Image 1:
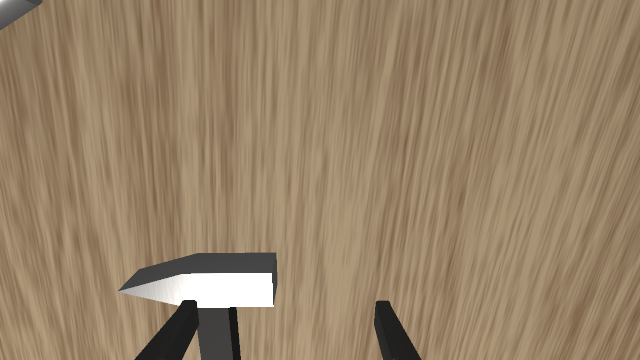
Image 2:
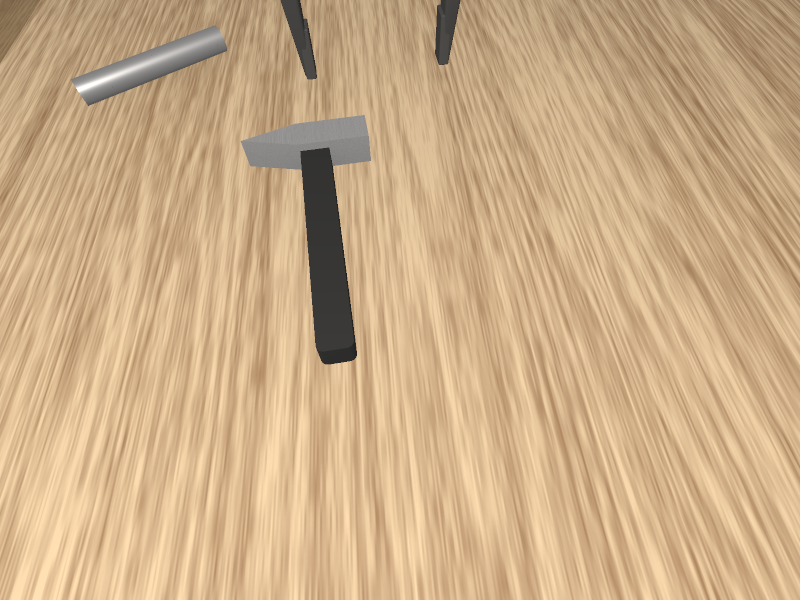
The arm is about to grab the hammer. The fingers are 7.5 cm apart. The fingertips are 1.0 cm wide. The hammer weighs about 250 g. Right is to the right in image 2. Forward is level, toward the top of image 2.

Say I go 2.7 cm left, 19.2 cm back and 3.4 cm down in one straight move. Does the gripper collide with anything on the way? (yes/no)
no
